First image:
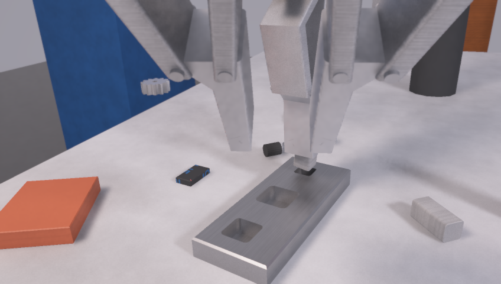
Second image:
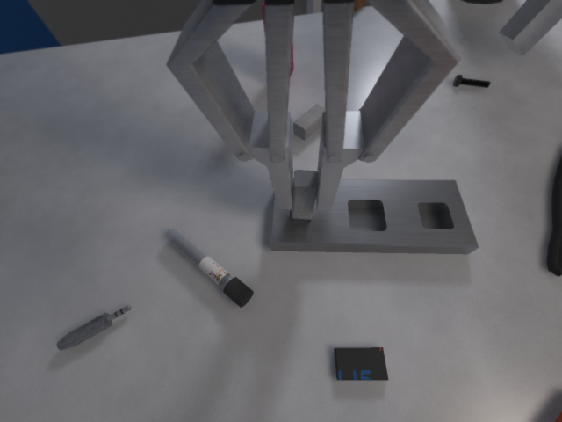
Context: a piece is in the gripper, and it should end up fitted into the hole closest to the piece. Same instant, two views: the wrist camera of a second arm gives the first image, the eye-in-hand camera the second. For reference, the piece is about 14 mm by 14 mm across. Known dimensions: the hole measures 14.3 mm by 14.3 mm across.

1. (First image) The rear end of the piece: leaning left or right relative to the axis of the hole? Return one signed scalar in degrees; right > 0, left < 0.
+5

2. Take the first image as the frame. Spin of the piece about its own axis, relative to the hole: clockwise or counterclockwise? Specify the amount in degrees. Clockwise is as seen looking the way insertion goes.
clockwise, 1°

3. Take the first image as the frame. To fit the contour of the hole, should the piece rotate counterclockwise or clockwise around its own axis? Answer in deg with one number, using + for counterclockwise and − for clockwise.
+1

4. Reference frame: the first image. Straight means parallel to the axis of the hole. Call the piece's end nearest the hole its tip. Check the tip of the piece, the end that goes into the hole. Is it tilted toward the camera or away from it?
Away from it

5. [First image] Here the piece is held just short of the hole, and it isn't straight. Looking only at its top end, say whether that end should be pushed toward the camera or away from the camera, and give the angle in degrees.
Away from the camera, 7°

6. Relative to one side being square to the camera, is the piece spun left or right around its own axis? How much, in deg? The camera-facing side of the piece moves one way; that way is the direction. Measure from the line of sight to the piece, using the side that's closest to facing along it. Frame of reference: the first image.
left, 22°
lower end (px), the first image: (304, 164)
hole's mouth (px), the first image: (305, 170)
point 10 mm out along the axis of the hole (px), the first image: (305, 159)
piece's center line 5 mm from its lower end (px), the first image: (305, 159)
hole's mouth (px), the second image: (300, 214)
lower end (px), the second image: (301, 210)
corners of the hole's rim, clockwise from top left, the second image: (290, 205), (310, 205), (310, 223), (289, 223)
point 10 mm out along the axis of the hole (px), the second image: (300, 207)
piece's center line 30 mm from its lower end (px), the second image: (305, 180)
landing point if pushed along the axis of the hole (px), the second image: (301, 214)
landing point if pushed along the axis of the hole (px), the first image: (304, 171)

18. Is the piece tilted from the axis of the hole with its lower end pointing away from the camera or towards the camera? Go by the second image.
towards

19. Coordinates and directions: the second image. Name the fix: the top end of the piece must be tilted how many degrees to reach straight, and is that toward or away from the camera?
8 degrees toward the camera

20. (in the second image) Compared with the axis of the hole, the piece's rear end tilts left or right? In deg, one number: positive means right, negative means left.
+5

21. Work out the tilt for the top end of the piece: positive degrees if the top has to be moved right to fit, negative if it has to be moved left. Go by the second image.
-5°
